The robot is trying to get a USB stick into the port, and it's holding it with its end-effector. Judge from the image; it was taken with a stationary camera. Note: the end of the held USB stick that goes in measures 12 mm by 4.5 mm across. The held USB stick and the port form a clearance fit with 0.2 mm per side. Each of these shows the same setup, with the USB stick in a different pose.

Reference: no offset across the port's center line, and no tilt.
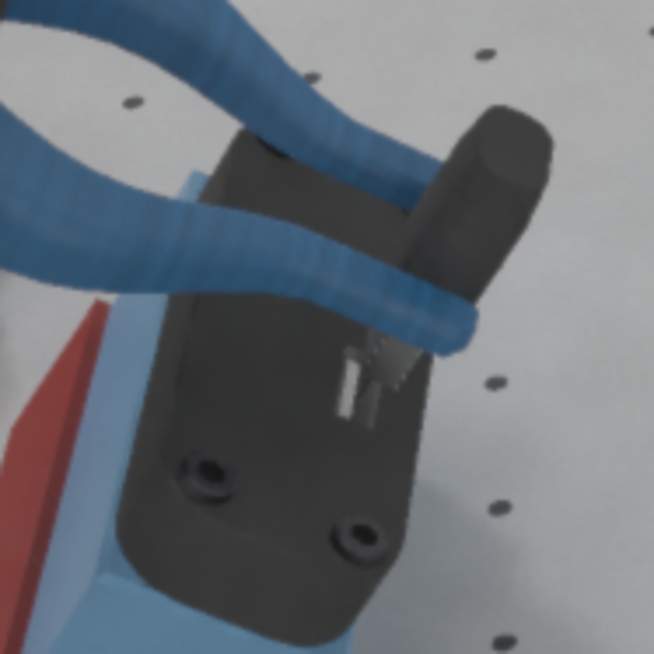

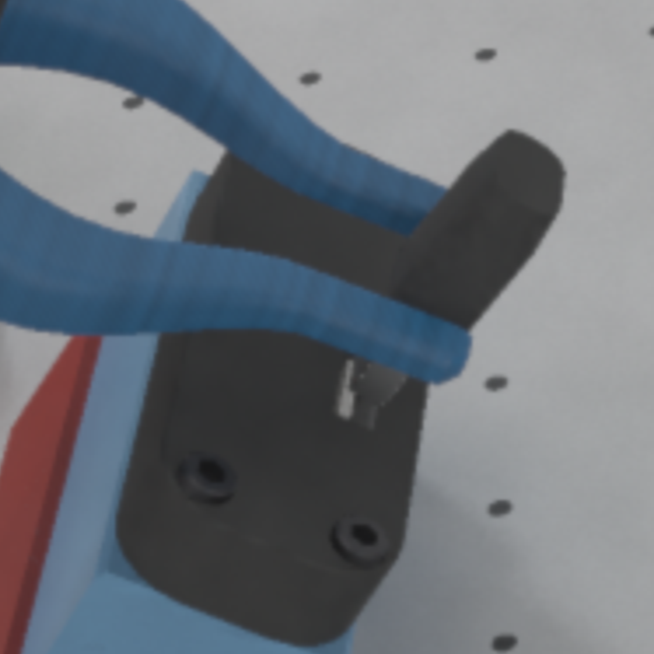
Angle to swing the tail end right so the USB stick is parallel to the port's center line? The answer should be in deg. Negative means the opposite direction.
-5

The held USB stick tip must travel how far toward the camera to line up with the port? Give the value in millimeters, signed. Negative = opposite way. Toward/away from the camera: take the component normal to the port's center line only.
-2

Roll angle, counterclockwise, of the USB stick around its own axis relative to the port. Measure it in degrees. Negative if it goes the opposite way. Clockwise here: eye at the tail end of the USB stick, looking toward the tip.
-1

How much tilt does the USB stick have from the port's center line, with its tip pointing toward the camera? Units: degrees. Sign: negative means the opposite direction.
4

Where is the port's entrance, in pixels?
[359, 387]

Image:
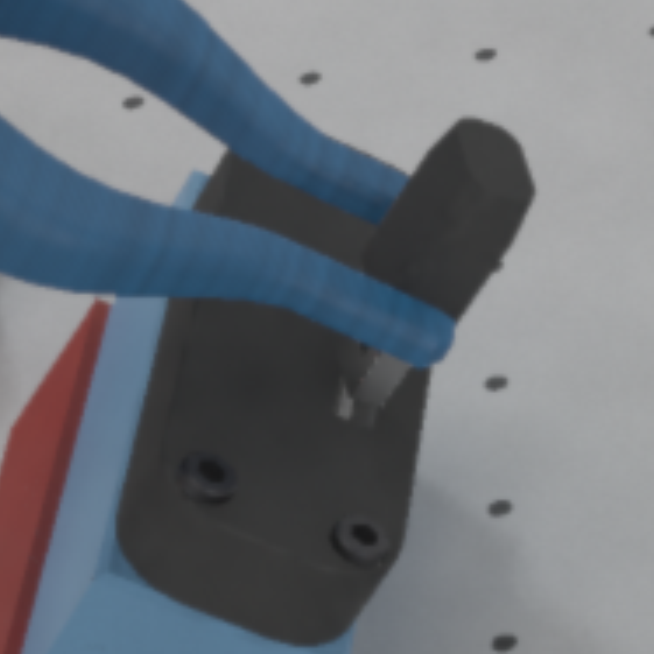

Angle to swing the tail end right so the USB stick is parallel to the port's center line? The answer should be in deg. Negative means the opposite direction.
-1

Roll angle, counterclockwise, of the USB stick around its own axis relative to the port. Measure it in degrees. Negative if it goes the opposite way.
18

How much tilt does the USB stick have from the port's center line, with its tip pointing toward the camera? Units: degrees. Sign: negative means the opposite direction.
4

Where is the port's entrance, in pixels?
[359, 387]

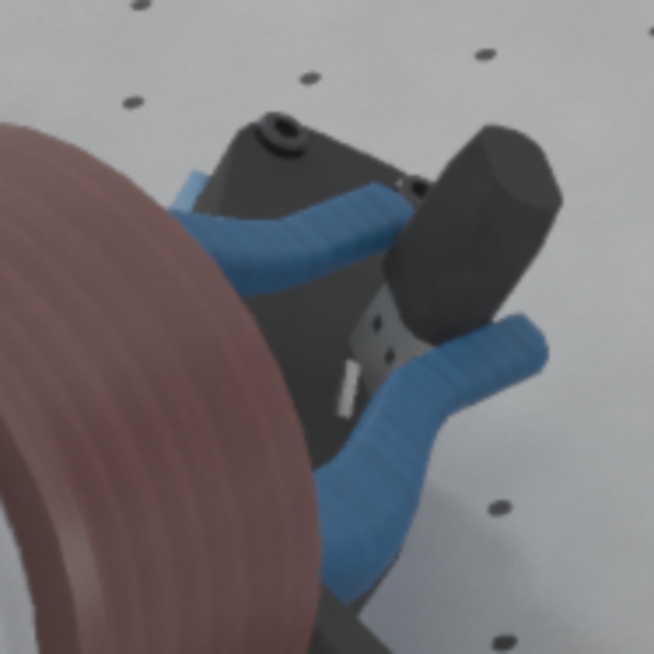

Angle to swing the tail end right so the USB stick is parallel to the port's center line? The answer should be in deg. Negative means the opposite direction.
-1

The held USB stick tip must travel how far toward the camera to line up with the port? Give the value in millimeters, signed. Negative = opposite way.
-4

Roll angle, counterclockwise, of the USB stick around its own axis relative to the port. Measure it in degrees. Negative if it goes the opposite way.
22

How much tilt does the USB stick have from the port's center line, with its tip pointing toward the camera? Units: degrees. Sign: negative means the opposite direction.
4

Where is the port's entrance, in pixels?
[359, 387]

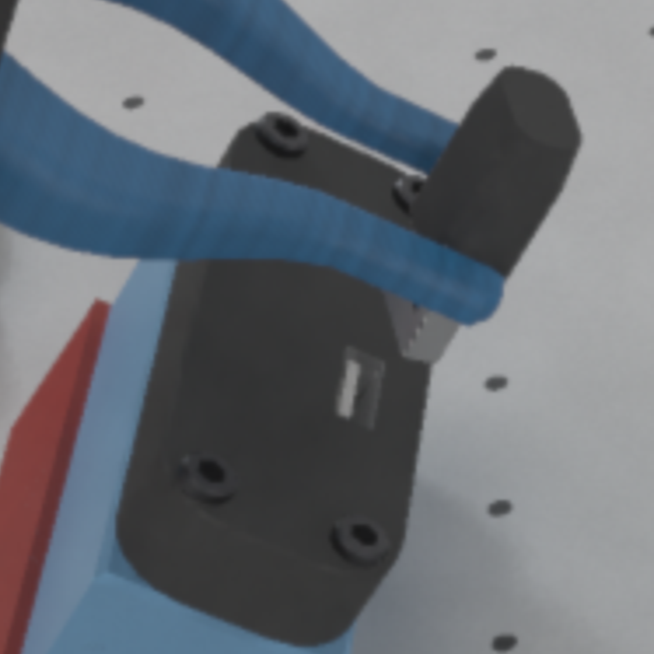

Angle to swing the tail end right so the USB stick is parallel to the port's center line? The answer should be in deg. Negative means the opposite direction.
2

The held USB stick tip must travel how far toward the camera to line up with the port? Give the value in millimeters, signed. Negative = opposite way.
-2

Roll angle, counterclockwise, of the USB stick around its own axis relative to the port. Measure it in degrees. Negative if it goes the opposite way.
18

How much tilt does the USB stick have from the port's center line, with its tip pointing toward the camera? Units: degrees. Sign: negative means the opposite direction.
3

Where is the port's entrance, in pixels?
[359, 387]

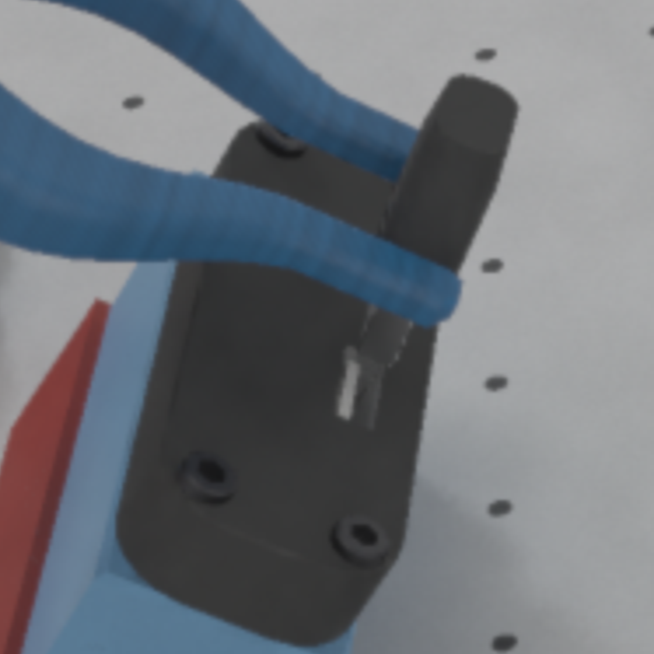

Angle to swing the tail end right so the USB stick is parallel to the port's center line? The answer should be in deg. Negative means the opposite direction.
7

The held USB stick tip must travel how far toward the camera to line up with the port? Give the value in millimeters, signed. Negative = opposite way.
5

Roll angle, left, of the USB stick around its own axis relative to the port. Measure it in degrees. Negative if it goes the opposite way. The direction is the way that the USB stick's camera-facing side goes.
4

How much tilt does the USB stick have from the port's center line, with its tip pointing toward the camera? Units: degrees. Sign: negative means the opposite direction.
-2

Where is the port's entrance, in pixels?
[359, 387]

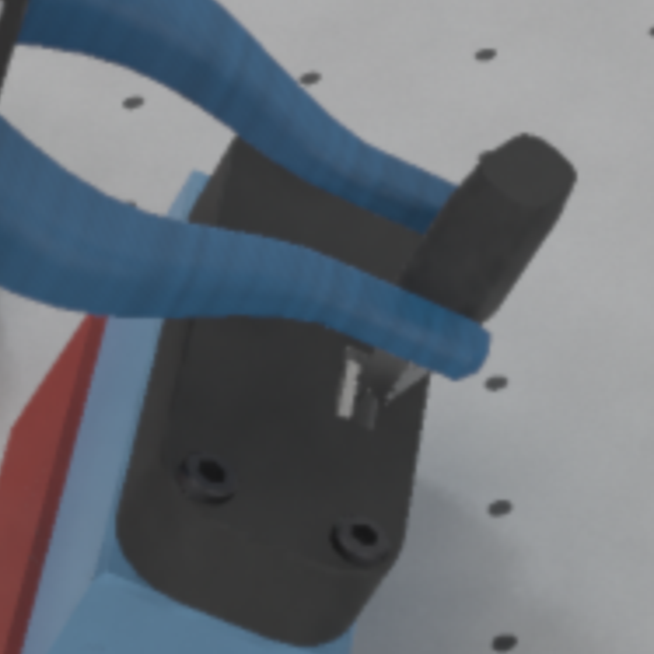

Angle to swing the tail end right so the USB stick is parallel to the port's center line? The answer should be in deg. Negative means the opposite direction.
0

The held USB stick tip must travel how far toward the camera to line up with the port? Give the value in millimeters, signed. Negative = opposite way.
-1

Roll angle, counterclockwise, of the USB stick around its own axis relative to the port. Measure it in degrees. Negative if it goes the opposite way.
-28

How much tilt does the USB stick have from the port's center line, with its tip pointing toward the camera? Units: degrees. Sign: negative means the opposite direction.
0

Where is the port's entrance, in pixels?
[359, 387]

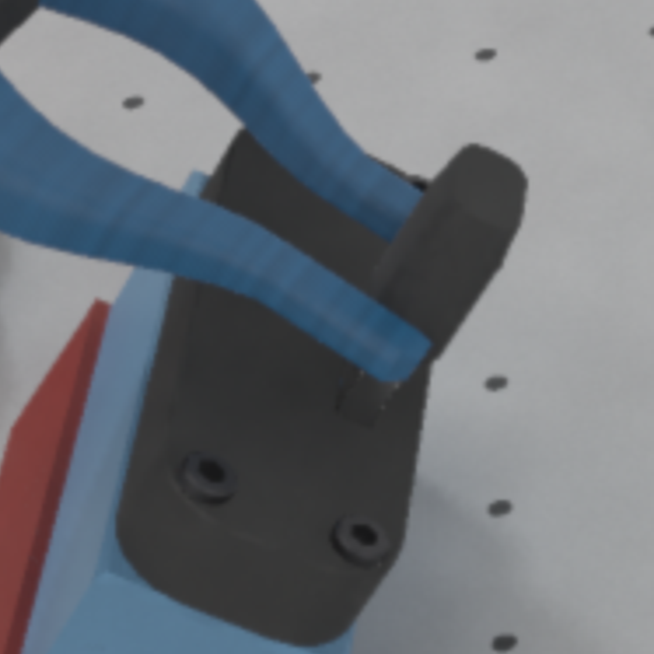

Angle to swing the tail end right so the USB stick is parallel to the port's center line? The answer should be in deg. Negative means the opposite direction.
0

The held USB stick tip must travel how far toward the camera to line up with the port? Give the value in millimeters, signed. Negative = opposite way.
0

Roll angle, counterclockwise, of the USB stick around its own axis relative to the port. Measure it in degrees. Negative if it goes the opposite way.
0

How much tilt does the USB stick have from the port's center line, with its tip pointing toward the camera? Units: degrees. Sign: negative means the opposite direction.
0

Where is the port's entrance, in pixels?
[359, 387]
